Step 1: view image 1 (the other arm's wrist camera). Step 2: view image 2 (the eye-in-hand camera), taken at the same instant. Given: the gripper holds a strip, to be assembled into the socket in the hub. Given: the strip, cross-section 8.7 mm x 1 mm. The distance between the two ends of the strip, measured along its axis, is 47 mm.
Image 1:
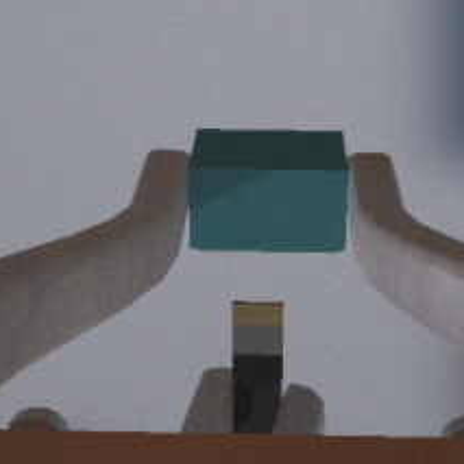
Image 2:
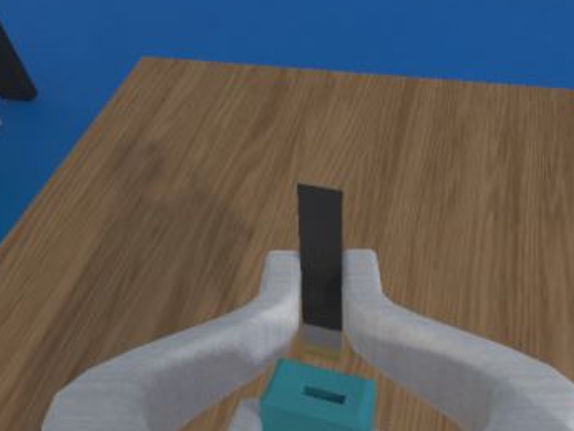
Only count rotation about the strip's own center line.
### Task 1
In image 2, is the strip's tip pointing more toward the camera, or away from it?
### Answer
away

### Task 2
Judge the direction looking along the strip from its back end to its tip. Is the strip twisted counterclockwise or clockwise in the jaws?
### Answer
clockwise

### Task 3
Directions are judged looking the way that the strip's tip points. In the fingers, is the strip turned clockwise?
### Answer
yes
